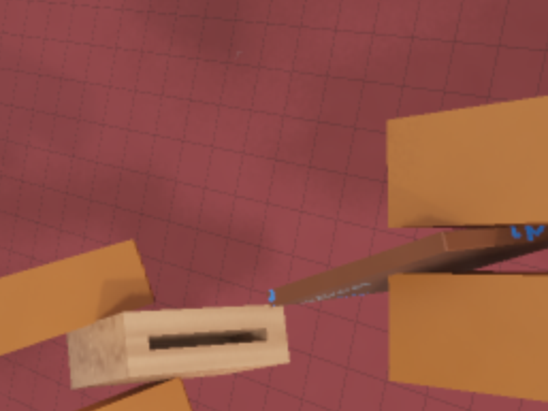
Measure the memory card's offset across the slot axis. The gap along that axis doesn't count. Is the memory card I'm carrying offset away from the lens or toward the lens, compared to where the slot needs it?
It's offset toward the lens.

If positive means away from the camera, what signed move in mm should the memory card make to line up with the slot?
+9 mm

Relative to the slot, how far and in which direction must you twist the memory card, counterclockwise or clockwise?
Twist it 4° clockwise.

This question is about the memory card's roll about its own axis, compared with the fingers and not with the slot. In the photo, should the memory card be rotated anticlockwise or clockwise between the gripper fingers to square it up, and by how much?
It should be rotated 4° clockwise between the fingers.

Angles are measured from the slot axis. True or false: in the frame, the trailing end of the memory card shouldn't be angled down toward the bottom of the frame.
False

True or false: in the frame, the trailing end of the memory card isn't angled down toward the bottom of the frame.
True

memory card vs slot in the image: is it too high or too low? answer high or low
high
